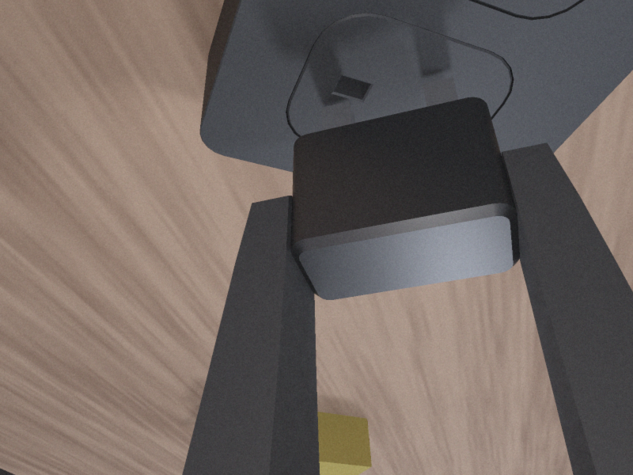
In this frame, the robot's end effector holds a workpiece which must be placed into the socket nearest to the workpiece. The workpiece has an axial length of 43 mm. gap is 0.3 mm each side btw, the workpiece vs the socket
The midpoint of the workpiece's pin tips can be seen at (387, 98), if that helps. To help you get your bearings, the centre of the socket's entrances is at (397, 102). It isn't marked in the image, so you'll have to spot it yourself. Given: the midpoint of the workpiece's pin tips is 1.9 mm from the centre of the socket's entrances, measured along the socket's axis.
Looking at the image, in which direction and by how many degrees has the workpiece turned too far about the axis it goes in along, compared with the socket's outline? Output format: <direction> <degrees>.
counterclockwise 38
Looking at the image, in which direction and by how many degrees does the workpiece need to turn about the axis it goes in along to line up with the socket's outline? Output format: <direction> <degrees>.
clockwise 38
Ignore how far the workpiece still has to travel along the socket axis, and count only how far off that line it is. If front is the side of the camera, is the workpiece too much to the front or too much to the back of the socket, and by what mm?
Too much to the front, 3.4 mm.
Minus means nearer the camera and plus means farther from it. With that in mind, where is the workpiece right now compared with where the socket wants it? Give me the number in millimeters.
-3.4 mm
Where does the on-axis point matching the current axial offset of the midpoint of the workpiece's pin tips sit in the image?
(398, 108)
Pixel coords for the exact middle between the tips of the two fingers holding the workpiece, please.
(398, 197)
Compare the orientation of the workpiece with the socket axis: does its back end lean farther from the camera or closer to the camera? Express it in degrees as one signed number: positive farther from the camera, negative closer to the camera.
-1
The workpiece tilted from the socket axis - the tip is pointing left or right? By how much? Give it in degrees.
right, 2°
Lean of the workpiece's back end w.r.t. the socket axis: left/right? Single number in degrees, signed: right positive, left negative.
-2
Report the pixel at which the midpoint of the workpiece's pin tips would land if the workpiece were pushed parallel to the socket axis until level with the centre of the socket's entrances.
(386, 92)
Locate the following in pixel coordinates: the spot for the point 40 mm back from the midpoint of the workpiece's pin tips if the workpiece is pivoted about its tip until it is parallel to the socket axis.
(412, 247)
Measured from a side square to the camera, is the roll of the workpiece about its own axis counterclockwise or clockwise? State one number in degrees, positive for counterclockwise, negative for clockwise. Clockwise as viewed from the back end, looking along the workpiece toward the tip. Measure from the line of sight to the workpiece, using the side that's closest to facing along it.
+6
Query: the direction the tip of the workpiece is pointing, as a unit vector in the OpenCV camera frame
[0.00, -0.78, 0.62]
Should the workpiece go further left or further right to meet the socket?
right
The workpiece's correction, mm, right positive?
2.0 mm
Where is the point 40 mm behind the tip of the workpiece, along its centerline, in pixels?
(404, 245)
